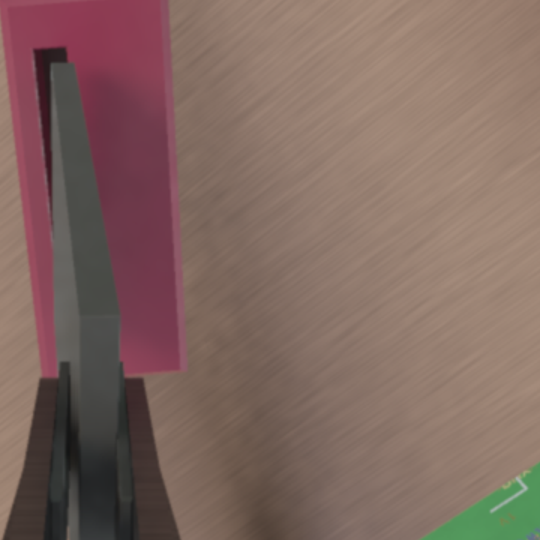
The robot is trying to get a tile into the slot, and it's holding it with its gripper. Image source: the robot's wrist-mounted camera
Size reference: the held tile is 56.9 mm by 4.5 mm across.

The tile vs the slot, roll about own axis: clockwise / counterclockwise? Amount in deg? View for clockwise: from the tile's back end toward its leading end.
Clockwise, 5°

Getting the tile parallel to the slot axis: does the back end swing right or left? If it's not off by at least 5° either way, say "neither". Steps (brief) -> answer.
Leading end at [63, 197]
50 mm back along its center line: [77, 328]
If it were straight, that would be at [63, 317]
The difference has a component of 14.0 px right
At about 6.35 px/mm, that's 14.0 / 6.35 = 2.2 mm
Its back end leans asin(2.2 / 50) = 3° that way, so its leading end points left
Answer: neither

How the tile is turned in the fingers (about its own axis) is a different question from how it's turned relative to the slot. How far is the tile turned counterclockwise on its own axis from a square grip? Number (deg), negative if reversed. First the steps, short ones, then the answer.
Across its leading end, its midline runs from [52, 197] to [74, 196]
Square in the fingers, that would run from [52, 197] to [74, 196]
So it's rolled about 0°
Answer: 0

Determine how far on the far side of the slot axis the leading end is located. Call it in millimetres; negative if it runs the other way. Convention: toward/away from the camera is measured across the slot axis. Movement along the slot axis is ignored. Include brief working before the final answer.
Leading end at [63, 197], slot at [63, 187]
Gap along the axis ≈ 4.6 mm
Pushed straight in, it lands at [63, 188]
Its miss has a component of 1.1 px farther from the camera
Scale that way ≈ 4.47 px/mm
Offset = 1.1 / 4.47 = 0.2 mm
Answer: 0.2

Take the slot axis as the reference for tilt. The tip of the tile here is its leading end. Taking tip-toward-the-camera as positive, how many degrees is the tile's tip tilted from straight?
2 degrees

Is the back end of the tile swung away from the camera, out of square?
Yes
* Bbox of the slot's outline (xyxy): [32, 47, 90, 313]
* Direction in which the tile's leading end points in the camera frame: [-0.07, -0.41, 0.91]
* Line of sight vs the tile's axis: 25°
